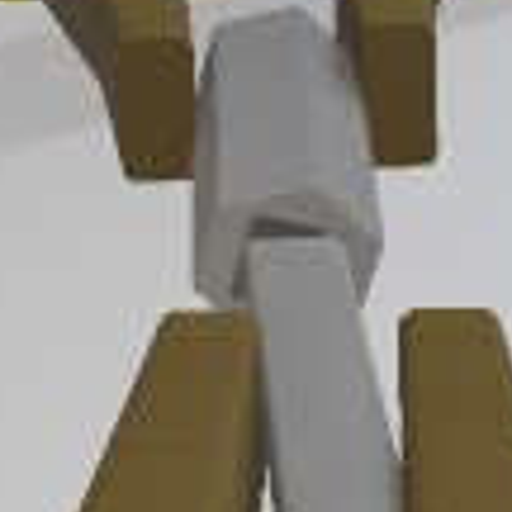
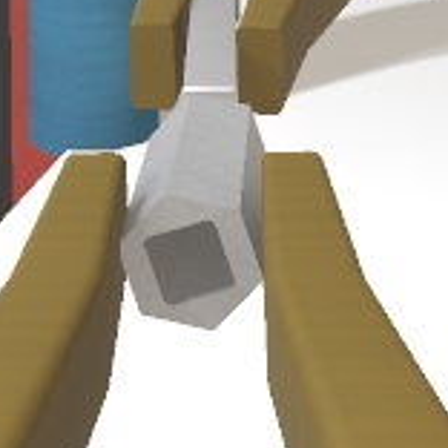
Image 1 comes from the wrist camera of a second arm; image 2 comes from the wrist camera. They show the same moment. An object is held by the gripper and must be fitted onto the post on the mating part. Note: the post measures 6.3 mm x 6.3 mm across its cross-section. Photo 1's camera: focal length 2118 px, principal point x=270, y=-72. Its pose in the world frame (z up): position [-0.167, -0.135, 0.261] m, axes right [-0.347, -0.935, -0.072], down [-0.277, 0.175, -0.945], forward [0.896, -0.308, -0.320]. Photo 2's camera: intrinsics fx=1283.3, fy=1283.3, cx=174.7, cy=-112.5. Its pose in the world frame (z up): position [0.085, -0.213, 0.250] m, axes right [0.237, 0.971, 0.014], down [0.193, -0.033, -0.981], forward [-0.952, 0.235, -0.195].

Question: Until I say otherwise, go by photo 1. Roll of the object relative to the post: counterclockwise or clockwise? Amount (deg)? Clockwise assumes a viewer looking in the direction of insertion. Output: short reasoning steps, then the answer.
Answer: Across its leading end, its midline runs from x=204, y=247 to x=370, y=286
Matched to the post, that would run from x=201, y=270 to x=374, y=263
So it's rolled about 18° counterclockwise
So: Counterclockwise, 18°
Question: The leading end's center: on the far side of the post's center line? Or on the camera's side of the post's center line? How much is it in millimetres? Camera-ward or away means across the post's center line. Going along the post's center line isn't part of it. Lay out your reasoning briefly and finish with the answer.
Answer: Photo 1: leading end at x=288, y=267, post at x=294, y=279
Photo 2: leading end at x=210, y=147, post at x=210, y=113
Let g be the gap along the axis, d the offset away from photo 1's camera, and s the offset to the right in photo 1
s ≈ -0.2 mm
In photo 1 it looks 0.9 mm out along the axis: 0.43 g - 0.9 d = 0.9
In photo 2 it looks 3.7 mm out along the axis: 0.41 g + 0.91 d - 0.07 s = 3.7
Solving: g = 5.4 mm, d = 1.6 mm
So: Far side, 1.6 mm
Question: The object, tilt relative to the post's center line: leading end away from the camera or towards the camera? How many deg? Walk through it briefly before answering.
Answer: Leading end at x=288, y=267
20 mm back along its center line: x=278, y=133
If it were straight, that would be at x=267, y=157
The difference has a component of 22.6 px towards the camera
At about 12.22 px/mm, that's 22.6 / 12.22 = 1.8 mm
Its tail end leans asin(1.8 / 20) = 5° that way, so its leading end points away from the camera
So: Away, 5°
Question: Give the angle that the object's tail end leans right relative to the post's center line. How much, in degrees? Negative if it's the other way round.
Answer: +3
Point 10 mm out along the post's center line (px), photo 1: x=282, y=218
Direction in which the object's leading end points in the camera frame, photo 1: [0.03, 0.36, -0.93]
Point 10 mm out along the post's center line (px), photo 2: x=209, y=151
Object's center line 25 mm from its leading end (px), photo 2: x=193, y=240
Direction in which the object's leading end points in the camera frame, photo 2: [0.09, -0.15, 0.98]
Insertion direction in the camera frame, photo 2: [0.04, -0.25, 0.97]
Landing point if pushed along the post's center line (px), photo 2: x=211, y=126
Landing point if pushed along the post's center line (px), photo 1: x=294, y=302
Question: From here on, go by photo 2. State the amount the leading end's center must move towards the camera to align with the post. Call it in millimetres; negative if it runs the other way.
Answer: +1.6
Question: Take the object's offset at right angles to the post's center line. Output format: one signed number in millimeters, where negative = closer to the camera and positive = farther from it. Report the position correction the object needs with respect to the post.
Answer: -1.6
